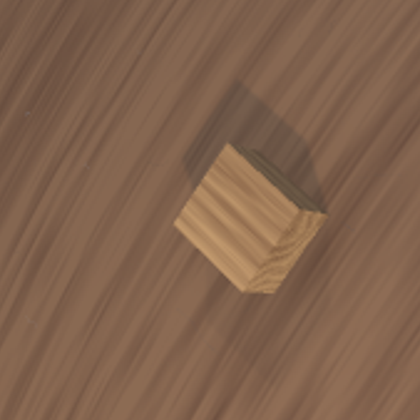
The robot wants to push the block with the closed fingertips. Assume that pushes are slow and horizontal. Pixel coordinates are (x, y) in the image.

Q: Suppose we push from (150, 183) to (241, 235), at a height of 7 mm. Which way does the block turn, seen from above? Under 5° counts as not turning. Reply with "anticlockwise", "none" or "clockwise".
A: anticlockwise
